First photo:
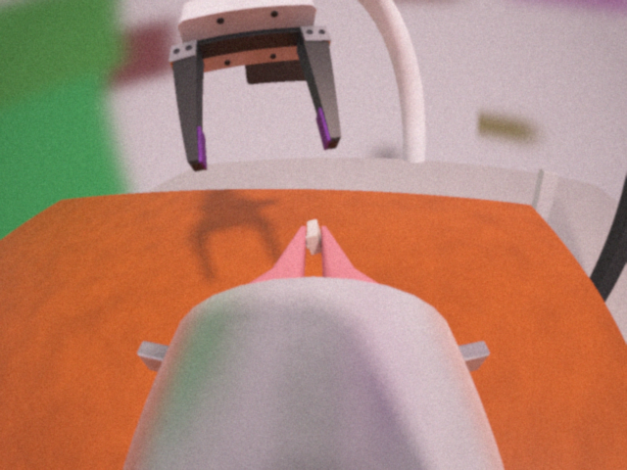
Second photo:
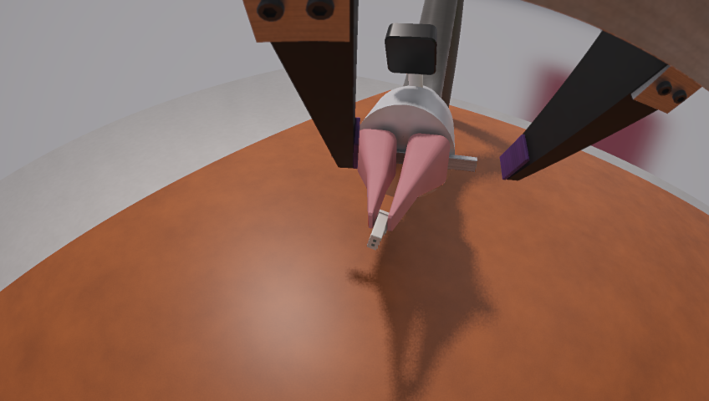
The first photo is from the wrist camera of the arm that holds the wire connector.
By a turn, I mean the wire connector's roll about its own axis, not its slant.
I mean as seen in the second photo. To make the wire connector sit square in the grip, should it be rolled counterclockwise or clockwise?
counterclockwise
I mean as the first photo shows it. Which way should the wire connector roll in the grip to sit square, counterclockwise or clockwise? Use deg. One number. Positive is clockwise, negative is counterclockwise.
+17
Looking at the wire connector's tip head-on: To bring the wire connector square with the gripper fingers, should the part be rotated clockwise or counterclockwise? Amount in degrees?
counterclockwise, 17°
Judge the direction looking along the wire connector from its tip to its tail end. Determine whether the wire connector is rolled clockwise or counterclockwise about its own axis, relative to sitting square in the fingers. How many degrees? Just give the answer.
clockwise, 17°
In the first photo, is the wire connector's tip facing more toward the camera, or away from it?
away
